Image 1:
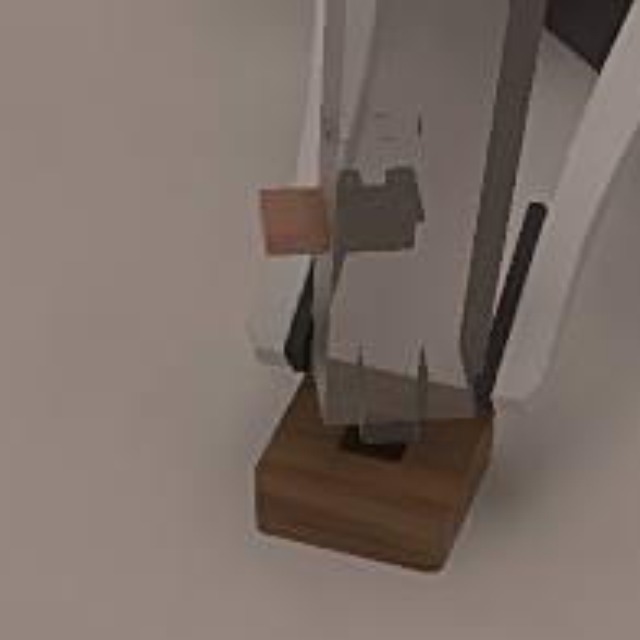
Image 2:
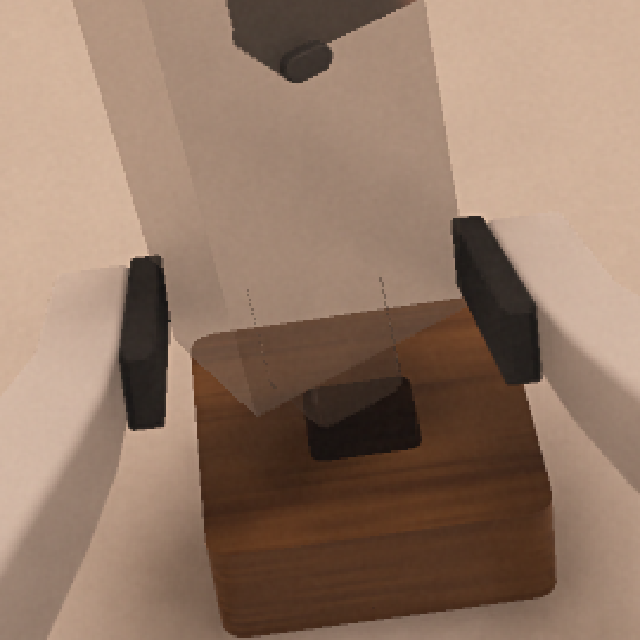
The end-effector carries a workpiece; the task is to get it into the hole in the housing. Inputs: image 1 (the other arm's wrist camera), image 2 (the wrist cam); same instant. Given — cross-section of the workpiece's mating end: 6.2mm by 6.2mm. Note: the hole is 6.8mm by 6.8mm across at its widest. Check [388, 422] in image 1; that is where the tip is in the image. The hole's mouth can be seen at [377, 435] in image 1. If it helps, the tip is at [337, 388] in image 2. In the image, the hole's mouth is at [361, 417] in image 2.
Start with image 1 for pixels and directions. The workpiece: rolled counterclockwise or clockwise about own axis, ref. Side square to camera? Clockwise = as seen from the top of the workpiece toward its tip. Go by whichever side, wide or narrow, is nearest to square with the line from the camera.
Counterclockwise
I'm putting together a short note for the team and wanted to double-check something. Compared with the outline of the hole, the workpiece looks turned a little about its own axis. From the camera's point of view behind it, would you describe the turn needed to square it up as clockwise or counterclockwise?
Clockwise
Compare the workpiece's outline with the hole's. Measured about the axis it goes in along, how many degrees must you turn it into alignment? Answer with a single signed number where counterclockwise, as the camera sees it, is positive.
-27 degrees
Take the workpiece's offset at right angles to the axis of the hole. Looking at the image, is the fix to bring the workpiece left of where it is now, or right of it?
The fix is to bring it left.
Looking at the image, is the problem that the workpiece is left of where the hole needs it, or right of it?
It's right of it.
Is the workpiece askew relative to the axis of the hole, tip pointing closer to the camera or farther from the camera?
Farther
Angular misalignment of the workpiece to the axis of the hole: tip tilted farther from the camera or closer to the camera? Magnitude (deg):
Farther, 5°
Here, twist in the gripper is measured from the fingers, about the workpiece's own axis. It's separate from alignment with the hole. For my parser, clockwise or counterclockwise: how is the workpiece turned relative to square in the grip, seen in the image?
counterclockwise
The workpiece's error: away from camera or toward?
Toward the camera.
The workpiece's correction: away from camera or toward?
Away from the camera.
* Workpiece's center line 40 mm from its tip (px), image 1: [425, 66]
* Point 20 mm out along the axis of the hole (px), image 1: [382, 265]
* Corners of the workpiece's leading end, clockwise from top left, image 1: [357, 404], [410, 401], [419, 441], [364, 444]
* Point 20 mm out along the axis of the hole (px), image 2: [326, 149]
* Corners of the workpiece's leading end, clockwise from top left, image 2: [276, 388], [351, 349], [400, 389], [322, 430]
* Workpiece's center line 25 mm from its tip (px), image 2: [253, 26]
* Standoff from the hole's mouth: 2.3 mm
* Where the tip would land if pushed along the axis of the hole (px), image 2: [341, 416]
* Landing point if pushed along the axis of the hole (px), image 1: [387, 440]
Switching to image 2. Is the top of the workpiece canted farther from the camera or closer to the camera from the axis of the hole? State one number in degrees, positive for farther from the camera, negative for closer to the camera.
4
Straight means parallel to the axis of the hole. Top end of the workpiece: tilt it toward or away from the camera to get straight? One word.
toward
